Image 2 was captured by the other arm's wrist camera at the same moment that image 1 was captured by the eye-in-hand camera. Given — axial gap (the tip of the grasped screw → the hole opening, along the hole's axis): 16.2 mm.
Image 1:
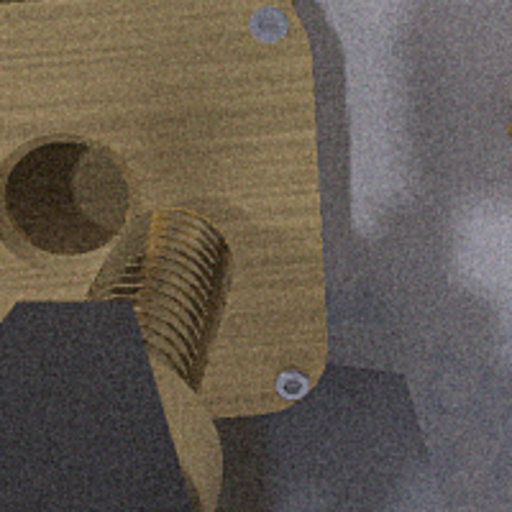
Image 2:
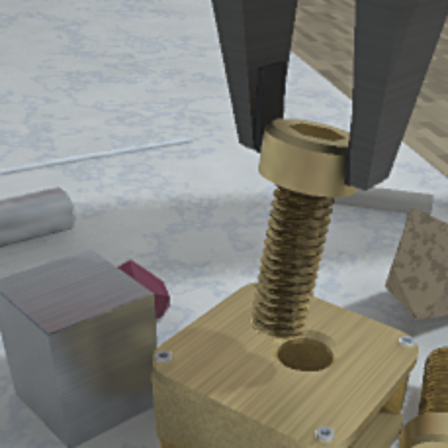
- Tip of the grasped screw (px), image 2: [277, 327]

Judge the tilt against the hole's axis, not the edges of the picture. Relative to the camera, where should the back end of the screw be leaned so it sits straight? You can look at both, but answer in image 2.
Toward the camera
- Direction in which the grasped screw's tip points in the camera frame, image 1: [0.17, -0.30, 0.94]

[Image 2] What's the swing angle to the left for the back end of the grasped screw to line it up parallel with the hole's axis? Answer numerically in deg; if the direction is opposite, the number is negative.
7
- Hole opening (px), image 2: [305, 349]

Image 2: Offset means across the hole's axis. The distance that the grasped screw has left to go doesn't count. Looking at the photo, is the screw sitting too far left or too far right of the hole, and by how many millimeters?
Too far left, 8.8 mm
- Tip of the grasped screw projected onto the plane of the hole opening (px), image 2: [274, 372]
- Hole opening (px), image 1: [65, 205]
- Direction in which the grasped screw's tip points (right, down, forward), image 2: [-0.20, 0.83, 0.52]
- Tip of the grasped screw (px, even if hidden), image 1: [174, 261]
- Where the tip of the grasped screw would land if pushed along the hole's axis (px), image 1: [175, 206]
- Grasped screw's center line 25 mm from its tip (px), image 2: [294, 242]

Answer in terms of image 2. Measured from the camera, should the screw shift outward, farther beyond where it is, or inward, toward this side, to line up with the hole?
Outward
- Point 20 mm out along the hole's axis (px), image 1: [50, 275]
